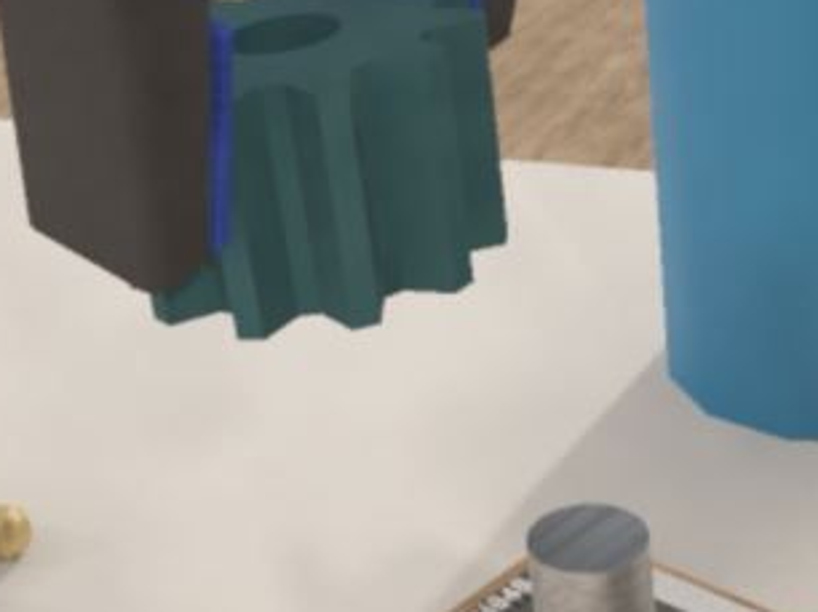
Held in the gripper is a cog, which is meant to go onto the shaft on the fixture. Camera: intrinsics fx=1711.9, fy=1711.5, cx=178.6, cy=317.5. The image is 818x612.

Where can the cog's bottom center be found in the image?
(316, 250)
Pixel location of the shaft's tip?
(587, 537)
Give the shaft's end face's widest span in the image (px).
123
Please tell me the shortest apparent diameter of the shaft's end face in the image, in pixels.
69
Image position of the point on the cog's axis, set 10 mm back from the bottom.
(298, 137)
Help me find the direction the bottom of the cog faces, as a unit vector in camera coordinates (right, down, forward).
[0.18, 0.88, 0.43]
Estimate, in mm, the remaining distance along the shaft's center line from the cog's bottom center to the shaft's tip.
16.3 mm
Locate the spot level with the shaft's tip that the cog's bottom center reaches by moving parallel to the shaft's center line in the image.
(344, 419)
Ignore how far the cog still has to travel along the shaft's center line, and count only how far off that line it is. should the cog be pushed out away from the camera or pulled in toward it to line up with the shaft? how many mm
pulled in toward the camera, 21.6 mm
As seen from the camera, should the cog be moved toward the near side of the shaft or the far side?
near
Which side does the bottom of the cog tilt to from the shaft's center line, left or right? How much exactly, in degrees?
0.1° left
